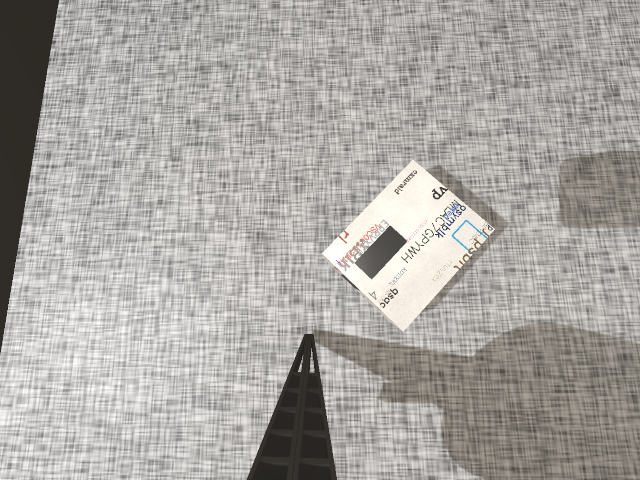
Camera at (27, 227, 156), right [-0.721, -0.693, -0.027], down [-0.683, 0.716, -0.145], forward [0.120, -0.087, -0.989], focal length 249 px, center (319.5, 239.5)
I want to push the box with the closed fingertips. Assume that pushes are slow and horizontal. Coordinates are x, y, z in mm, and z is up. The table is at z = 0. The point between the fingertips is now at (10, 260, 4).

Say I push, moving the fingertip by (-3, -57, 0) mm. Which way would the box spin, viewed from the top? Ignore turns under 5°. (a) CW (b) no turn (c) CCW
b

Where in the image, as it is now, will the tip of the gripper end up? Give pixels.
(378, 270)

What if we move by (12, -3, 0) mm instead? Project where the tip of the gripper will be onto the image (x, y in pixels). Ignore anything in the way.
(298, 318)
